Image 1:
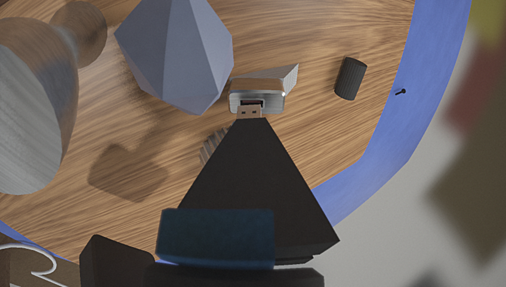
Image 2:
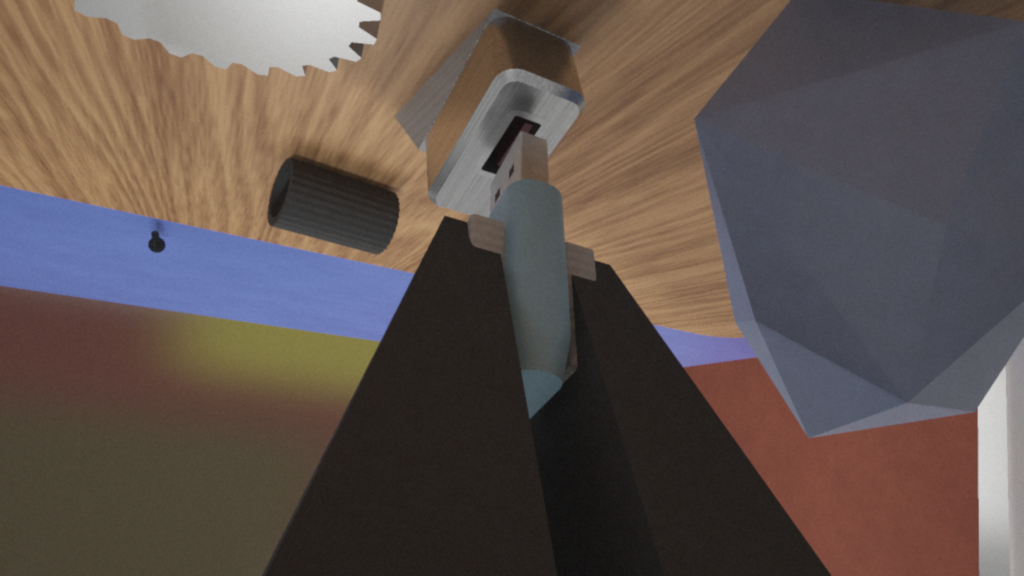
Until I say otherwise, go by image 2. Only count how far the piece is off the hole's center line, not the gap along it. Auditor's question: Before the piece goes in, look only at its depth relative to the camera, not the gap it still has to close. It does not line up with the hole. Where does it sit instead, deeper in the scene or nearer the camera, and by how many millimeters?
Nearer the camera, 0.6 mm
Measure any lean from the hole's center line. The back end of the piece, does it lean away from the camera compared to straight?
No
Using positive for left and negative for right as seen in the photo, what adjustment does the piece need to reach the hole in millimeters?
+0.8 mm
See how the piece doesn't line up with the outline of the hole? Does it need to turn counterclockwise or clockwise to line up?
clockwise
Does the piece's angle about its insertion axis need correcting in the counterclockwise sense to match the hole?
No.
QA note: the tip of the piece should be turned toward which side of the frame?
Left
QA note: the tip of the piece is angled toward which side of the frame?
Right
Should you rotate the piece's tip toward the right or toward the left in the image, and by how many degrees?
Toward the left, 6.0°
